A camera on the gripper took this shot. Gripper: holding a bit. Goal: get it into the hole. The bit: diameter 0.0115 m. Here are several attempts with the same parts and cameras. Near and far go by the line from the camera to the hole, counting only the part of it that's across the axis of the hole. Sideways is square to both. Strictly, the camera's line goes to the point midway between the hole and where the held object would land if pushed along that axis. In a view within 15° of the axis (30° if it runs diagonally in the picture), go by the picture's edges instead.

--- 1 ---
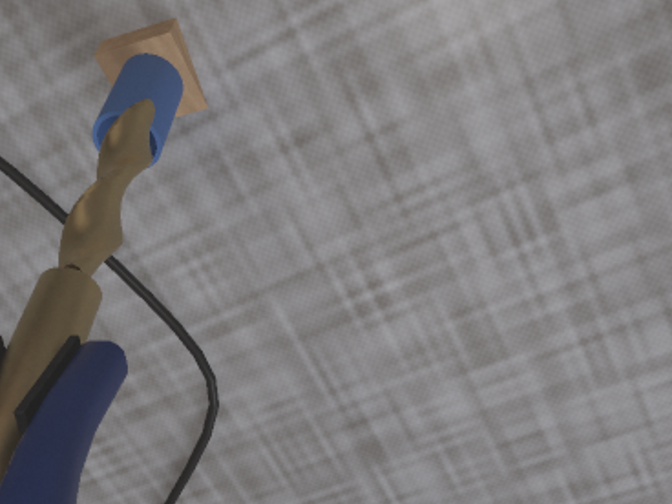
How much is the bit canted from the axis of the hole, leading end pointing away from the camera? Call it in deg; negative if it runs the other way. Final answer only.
-1

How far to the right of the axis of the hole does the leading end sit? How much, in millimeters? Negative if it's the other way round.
1

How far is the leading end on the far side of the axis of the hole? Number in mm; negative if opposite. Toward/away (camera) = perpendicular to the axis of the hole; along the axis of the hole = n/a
-9
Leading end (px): (142,117)
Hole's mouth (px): (127,141)
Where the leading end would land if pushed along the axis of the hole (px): (142,115)
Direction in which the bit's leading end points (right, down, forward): [0.00, -0.74, 0.67]

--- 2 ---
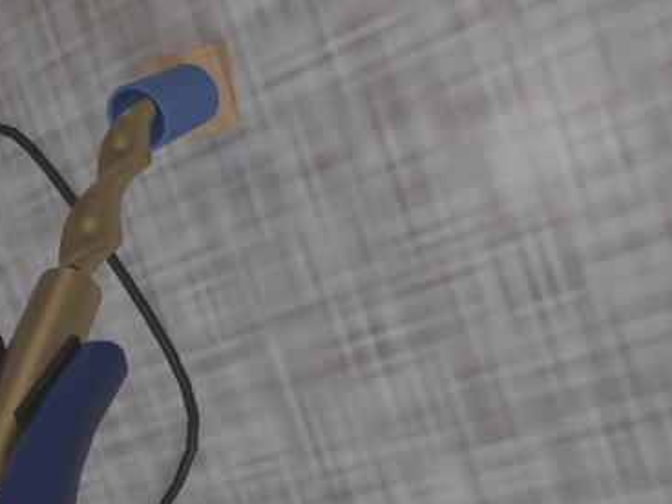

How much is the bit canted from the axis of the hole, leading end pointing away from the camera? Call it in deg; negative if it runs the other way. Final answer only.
5

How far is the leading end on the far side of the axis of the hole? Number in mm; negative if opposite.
-5

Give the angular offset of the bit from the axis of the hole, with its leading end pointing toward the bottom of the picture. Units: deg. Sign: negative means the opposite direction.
-21
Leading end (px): (142,117)
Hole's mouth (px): (137,119)
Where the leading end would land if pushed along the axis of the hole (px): (152,112)
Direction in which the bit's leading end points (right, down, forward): [0.00, -0.74, 0.67]

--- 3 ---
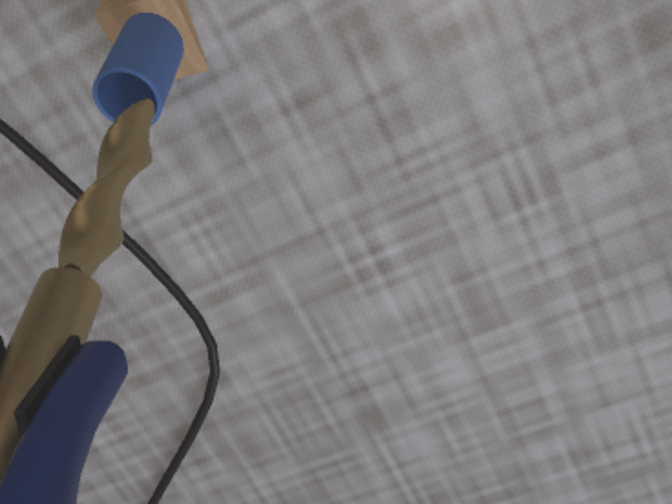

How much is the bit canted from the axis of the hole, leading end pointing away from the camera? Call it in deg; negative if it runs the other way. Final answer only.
0

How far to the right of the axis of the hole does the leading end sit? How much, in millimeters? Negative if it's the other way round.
5

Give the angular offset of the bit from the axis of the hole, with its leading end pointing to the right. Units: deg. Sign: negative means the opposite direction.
0
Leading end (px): (141,117)
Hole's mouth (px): (127,99)
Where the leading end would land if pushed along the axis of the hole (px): (149,99)
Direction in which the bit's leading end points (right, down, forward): [0.00, -0.74, 0.67]

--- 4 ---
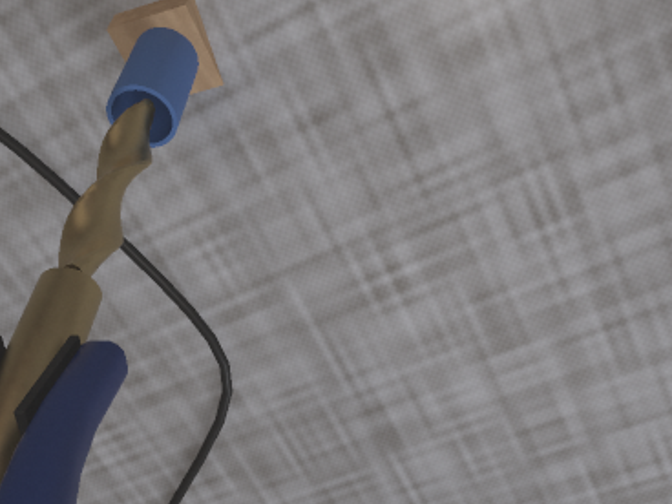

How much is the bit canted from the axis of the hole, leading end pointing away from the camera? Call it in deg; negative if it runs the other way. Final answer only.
0

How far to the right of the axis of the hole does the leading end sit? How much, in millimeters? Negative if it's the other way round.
0

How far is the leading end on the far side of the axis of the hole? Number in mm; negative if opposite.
0

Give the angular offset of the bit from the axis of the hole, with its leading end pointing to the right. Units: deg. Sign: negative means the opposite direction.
0
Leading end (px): (142,117)
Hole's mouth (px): (142,117)
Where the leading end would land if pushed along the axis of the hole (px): (142,117)
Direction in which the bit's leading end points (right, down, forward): [0.00, -0.74, 0.67]

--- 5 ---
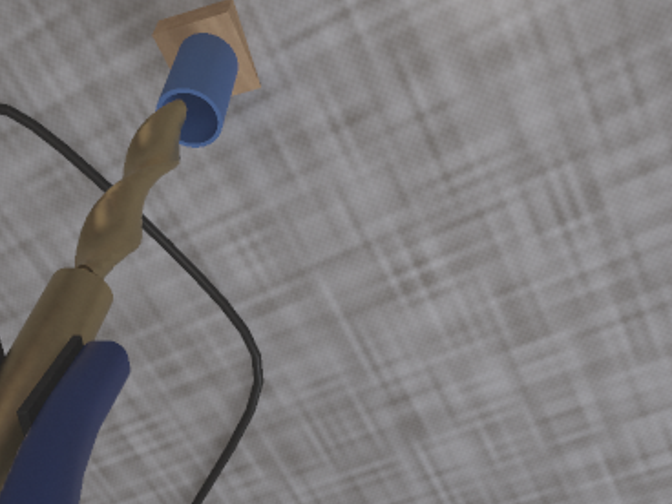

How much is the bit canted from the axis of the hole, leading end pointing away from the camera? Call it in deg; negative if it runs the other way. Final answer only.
-2

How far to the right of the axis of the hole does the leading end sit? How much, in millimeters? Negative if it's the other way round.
-3

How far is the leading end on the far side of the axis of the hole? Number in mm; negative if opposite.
-5

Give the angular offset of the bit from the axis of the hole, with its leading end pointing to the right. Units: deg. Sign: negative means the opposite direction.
5
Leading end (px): (173,118)
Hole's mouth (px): (189,118)
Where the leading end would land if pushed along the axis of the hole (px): (181,98)
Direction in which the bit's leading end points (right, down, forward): [0.09, -0.74, 0.67]

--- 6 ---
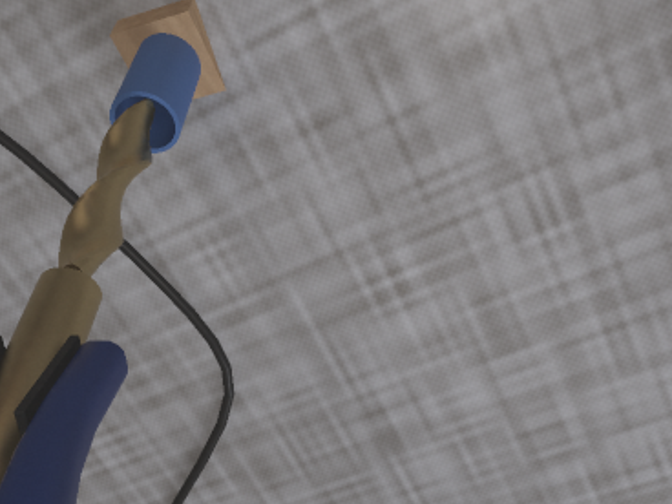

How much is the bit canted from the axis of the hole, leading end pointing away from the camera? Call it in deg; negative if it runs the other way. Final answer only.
0

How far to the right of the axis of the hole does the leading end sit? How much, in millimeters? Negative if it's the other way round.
-1

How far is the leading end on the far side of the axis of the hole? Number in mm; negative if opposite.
-1

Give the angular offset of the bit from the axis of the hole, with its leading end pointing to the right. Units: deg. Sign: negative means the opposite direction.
0
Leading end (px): (142,117)
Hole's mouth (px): (145,123)
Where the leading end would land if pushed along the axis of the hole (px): (142,117)
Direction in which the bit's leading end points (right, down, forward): [0.00, -0.74, 0.67]

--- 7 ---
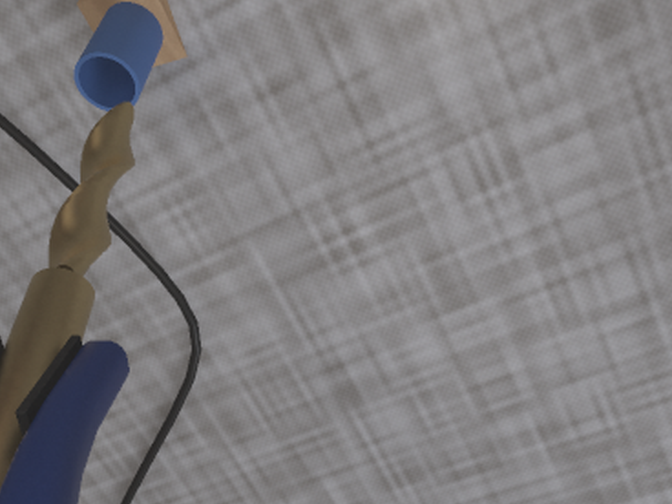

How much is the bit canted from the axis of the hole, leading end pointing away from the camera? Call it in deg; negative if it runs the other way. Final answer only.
2

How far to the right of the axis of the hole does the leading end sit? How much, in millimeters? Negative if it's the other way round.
7

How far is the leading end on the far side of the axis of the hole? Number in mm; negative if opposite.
-7

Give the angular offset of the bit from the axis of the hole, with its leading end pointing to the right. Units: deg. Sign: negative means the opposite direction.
-2
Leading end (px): (121,120)
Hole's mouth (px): (107,83)
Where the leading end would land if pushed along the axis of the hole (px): (140,77)
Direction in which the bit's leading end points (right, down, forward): [-0.06, -0.73, 0.68]

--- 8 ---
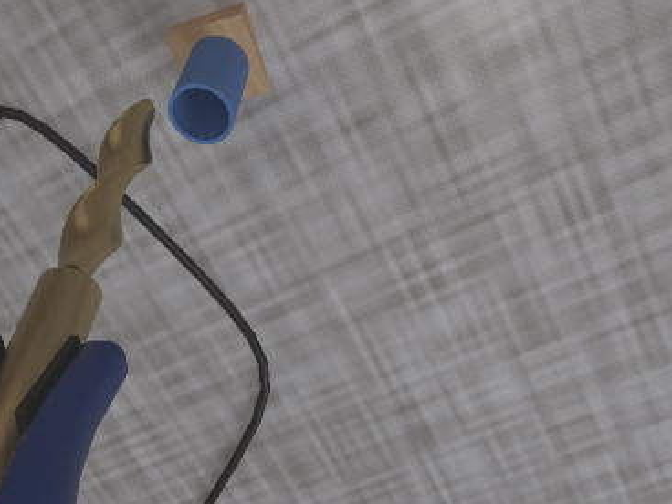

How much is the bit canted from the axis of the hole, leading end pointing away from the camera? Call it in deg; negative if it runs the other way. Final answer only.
-3

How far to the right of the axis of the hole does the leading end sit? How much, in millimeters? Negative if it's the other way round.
-12

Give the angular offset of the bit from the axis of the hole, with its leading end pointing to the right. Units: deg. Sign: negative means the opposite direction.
-2
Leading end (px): (142,117)
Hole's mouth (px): (201,114)
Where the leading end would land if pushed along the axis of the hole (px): (152,97)
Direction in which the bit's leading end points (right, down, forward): [0.00, -0.74, 0.67]
